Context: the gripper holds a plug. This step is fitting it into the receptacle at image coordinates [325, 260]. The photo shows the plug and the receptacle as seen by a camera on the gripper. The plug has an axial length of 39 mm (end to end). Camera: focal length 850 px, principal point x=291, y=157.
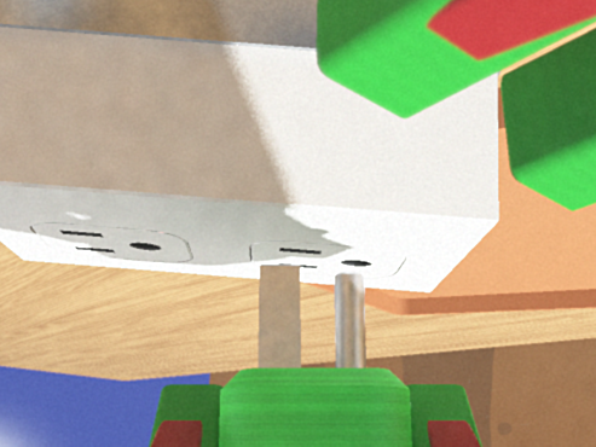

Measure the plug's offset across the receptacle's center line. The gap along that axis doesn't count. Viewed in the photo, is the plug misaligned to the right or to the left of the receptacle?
Left

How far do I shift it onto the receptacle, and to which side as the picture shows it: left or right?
2 mm to the right

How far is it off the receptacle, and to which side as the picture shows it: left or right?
2 mm to the left

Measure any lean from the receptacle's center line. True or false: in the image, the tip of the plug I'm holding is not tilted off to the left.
False

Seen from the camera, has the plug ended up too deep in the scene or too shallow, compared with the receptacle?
Too shallow
